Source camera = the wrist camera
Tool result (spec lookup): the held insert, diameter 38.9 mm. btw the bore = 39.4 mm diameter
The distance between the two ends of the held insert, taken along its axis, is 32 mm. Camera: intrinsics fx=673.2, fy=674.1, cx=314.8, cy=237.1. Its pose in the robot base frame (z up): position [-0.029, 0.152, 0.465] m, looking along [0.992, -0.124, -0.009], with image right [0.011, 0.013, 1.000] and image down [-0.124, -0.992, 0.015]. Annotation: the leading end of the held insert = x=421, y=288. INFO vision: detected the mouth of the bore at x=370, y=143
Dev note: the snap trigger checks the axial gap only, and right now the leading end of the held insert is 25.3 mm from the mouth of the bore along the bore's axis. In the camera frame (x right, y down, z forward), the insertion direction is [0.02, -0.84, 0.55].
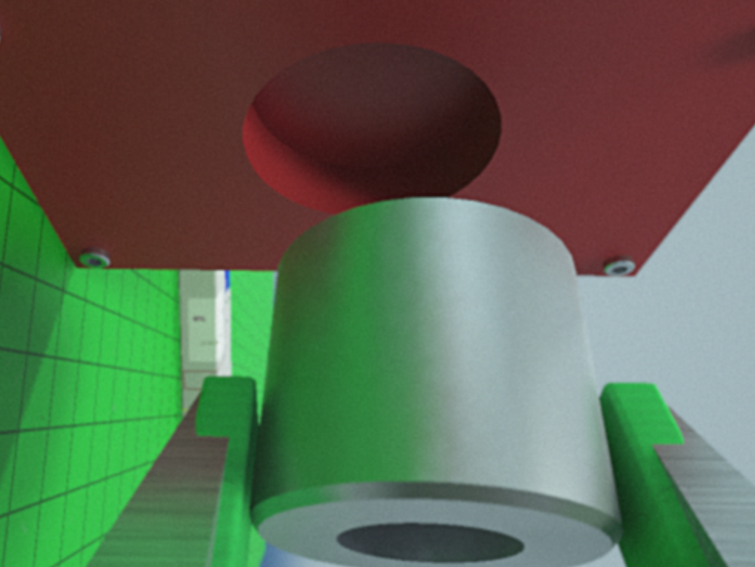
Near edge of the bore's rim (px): x=361, y=43
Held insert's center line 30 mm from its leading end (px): x=428, y=526
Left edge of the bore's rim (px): x=246, y=152
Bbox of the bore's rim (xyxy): [243, 43, 501, 216]
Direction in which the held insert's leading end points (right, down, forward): [0.07, -0.82, 0.58]
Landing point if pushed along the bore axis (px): x=410, y=145
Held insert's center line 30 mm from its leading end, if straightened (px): x=440, y=529
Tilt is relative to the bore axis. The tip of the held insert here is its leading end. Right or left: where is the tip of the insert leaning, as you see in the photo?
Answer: right
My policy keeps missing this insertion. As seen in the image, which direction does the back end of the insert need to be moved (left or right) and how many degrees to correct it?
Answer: Right, 2.6 degrees
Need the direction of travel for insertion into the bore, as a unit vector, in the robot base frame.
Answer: [0.65, 0.76, 0.00]
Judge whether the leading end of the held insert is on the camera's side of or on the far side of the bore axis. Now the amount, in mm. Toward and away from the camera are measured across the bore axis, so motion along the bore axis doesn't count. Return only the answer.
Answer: Far side, 1.1 mm
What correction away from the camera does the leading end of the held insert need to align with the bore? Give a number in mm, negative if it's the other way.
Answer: -1.1
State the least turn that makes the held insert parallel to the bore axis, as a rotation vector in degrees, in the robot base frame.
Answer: [-2, 2, 2]
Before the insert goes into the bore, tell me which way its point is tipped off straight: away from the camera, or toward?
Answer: Away
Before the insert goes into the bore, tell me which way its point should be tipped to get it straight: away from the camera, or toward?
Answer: Toward
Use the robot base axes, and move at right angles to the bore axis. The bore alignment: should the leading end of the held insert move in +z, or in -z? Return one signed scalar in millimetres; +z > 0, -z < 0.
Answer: -6.1
